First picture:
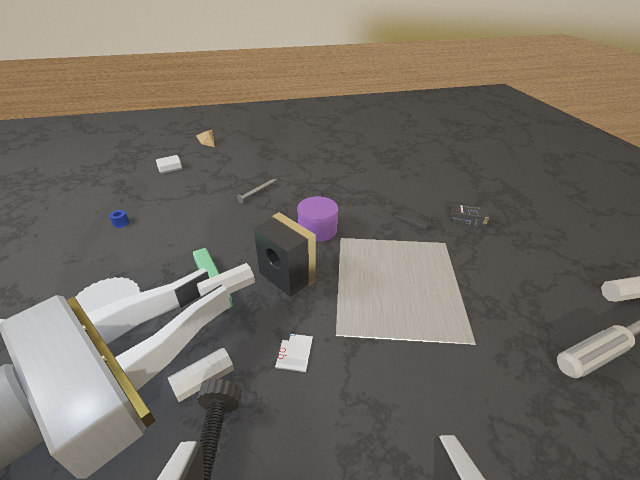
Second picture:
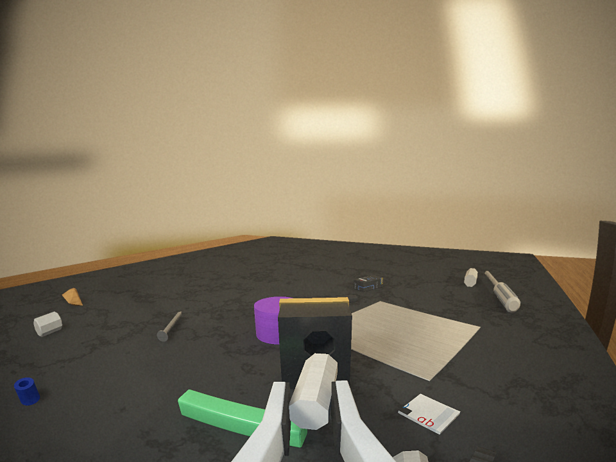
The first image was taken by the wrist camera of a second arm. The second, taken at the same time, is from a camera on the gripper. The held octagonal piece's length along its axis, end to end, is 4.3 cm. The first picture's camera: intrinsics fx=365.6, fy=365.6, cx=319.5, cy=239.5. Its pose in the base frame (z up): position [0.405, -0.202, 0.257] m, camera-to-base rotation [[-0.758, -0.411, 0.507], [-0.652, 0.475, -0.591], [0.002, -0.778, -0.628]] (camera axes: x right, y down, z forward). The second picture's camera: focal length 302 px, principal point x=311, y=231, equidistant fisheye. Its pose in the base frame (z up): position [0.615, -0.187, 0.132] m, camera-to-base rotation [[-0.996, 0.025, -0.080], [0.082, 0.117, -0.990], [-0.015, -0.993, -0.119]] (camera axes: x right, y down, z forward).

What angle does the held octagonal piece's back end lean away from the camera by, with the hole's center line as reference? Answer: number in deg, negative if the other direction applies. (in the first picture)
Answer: 7

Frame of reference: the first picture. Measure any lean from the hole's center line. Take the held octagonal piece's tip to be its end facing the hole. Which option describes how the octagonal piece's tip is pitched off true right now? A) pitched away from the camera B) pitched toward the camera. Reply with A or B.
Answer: B

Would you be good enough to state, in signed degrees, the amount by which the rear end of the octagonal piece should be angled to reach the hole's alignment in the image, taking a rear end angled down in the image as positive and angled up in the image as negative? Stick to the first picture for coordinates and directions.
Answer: +8°

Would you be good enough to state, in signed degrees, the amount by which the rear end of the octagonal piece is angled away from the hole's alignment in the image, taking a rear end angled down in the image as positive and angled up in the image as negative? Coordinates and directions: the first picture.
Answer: -8°
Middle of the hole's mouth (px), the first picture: x=273, y=258
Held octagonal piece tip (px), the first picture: x=249, y=273
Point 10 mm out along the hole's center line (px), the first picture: x=264, y=263
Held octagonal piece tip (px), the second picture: x=321, y=367
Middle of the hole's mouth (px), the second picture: x=319, y=345
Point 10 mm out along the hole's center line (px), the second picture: x=320, y=352
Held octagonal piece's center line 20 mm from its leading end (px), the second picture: x=316, y=387
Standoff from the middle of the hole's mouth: 26 mm
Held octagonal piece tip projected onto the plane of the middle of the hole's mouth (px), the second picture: x=319, y=345
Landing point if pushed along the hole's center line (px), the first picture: x=273, y=258

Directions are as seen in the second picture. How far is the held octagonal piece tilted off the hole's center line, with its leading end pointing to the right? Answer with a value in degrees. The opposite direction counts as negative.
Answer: 11

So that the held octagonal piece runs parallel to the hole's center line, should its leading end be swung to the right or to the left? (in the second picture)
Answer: Left
